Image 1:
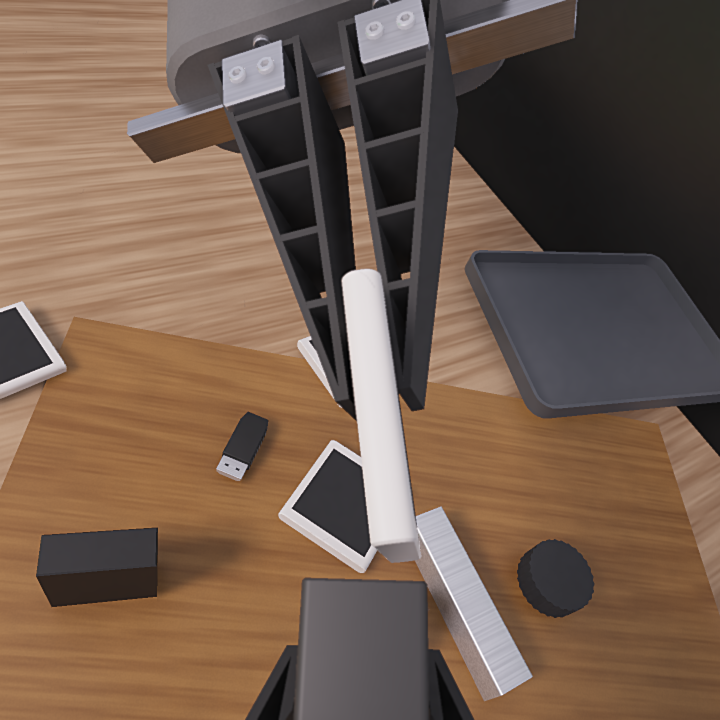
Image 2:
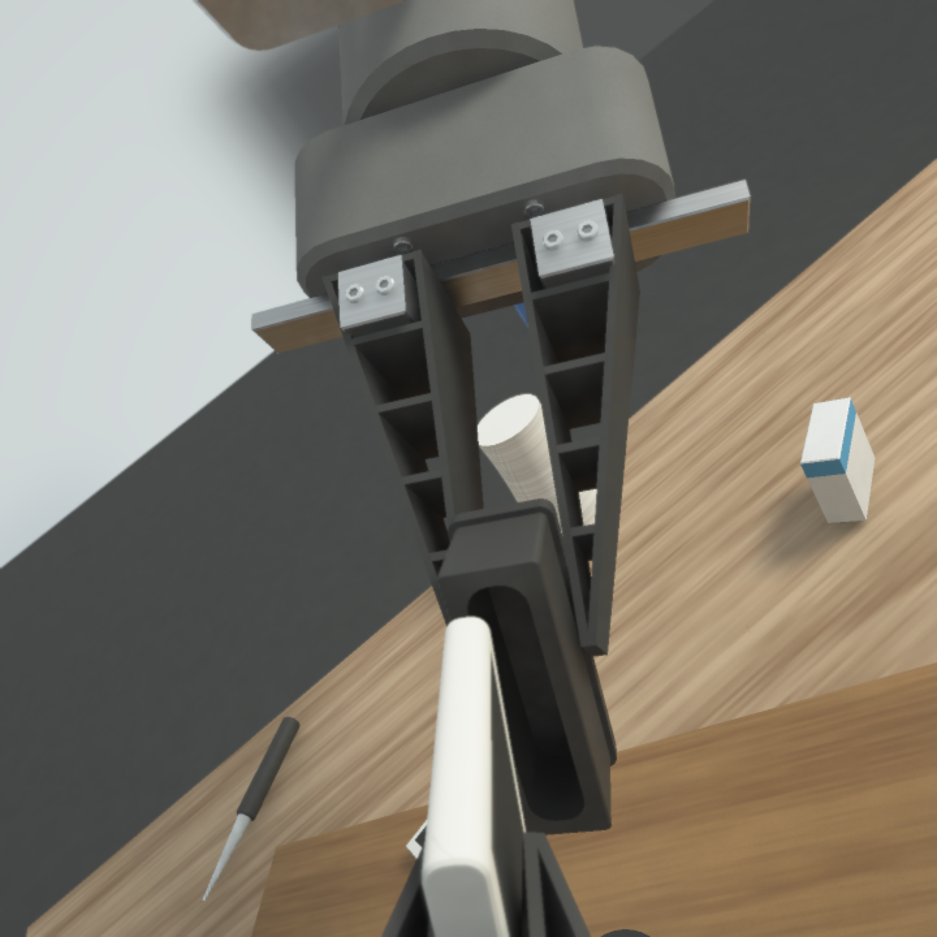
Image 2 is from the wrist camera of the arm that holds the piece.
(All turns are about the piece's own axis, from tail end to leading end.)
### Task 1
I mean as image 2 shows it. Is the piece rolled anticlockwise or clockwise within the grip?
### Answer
Anticlockwise

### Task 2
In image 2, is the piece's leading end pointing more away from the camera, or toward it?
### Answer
Away

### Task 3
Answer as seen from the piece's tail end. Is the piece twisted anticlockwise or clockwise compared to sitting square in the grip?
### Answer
Anticlockwise
